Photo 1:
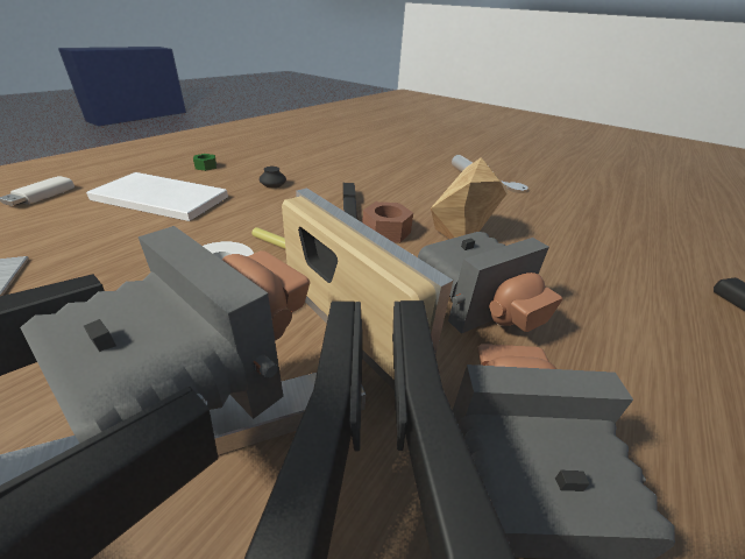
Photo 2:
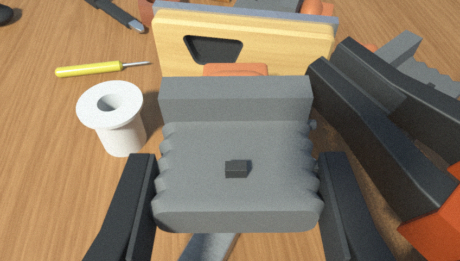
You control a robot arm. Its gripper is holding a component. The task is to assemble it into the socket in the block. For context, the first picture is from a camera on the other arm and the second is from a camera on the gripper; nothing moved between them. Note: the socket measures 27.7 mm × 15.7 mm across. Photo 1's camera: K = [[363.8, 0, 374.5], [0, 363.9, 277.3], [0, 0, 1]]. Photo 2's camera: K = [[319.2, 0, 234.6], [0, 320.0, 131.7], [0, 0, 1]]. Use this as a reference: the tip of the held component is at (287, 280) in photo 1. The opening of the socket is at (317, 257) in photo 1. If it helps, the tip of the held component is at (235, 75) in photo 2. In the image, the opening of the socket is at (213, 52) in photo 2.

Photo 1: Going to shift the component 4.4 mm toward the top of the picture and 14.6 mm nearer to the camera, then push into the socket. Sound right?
Not yet. That move goes the wrong way. Swing the component's tail end 5 degrees toward the top of the picture and 7 degrees further from the camera, pivoting on its tip. Shift the component 4.4 mm toward the top of the picture and 14.6 mm further from the camera. Then slide it straight in.
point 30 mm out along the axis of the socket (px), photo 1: (249, 281)
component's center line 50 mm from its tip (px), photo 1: (135, 356)
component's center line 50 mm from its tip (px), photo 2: (236, 174)
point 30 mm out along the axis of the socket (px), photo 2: (200, 94)
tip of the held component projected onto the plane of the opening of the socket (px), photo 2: (242, 46)
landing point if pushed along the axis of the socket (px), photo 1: (336, 261)
